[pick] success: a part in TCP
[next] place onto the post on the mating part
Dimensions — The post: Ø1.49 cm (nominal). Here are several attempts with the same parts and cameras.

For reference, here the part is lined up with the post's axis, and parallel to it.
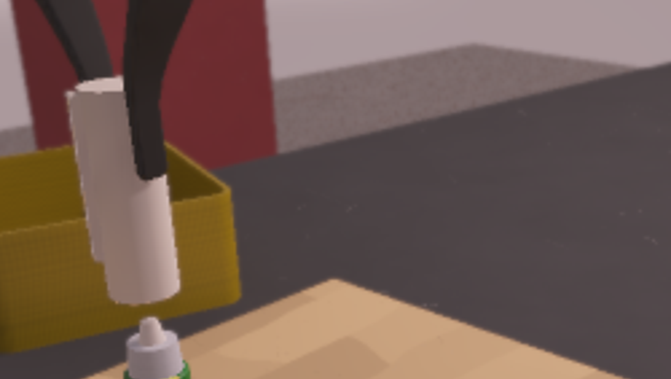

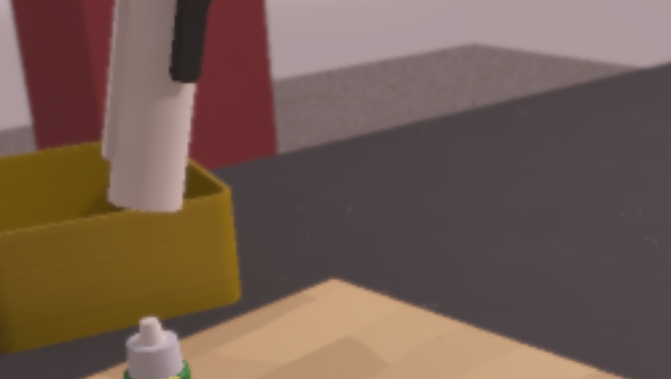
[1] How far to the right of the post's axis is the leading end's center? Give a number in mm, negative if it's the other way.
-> 3.1
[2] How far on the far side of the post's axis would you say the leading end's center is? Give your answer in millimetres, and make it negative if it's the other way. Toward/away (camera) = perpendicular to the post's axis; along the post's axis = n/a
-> 3.1
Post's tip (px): (149, 320)
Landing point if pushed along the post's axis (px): (160, 314)
